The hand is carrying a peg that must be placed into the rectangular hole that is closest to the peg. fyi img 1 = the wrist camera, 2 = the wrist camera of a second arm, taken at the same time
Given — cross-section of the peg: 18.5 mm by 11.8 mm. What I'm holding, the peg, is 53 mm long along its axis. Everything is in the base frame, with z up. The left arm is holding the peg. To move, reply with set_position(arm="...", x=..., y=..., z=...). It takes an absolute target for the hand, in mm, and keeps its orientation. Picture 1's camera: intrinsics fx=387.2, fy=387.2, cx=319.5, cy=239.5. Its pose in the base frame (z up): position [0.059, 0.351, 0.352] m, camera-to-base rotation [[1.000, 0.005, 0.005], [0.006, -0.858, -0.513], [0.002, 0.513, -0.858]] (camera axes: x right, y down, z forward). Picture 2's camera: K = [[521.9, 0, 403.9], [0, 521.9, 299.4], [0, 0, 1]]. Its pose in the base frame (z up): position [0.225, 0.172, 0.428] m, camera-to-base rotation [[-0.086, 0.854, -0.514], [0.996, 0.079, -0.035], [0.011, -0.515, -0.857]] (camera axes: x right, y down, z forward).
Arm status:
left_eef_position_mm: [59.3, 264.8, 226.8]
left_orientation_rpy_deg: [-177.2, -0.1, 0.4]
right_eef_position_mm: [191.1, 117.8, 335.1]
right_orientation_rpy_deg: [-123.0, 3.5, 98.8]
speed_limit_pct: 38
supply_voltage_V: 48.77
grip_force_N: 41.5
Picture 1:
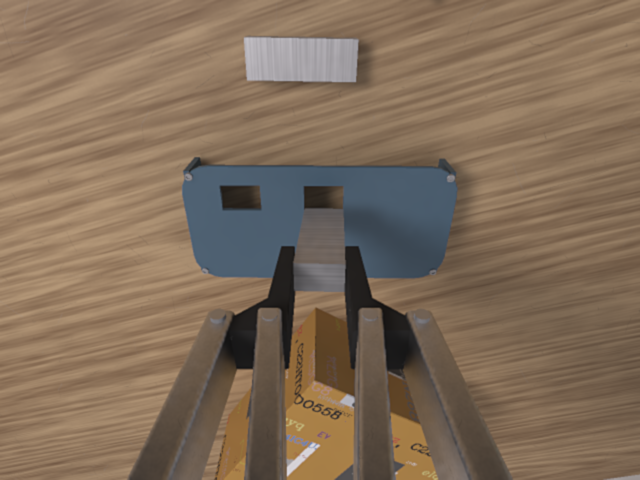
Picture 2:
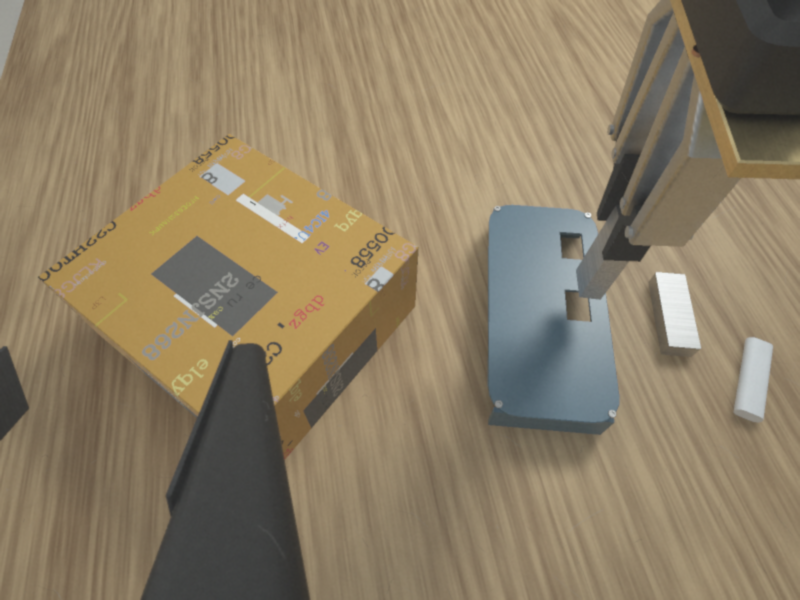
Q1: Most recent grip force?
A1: 41.5 N
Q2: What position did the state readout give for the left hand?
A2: [59.3, 264.8, 226.8]
